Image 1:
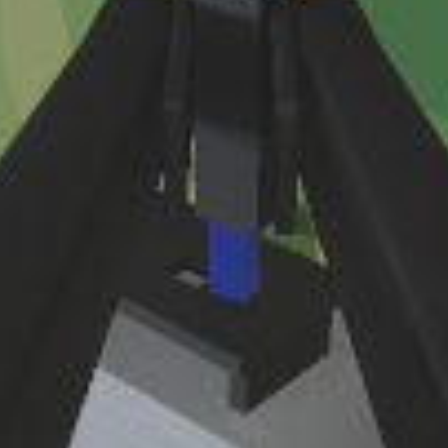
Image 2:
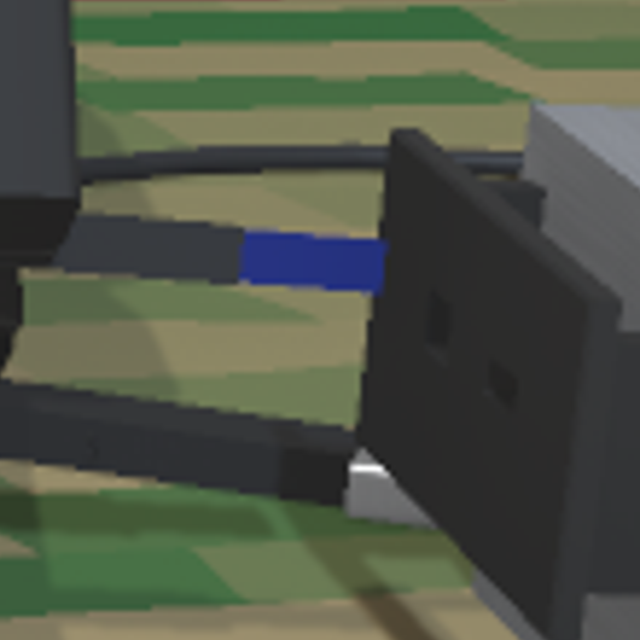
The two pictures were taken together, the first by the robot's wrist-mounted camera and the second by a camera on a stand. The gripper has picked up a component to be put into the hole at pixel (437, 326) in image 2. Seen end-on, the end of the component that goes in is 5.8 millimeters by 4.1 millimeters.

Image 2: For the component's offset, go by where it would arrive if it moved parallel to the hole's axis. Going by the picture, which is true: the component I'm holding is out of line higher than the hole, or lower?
higher
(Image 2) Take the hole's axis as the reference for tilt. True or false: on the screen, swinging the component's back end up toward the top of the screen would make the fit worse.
True
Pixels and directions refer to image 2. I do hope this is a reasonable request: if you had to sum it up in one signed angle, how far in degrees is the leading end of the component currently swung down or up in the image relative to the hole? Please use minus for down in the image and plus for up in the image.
-2°
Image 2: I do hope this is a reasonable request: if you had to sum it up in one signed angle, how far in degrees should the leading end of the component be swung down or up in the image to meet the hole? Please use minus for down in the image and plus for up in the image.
+2°
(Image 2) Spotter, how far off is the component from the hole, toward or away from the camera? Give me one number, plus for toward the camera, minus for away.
-9.5 mm
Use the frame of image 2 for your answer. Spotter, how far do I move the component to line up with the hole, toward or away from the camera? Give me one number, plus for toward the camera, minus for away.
+9.5 mm
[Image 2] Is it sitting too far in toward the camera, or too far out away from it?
Too far out away from it
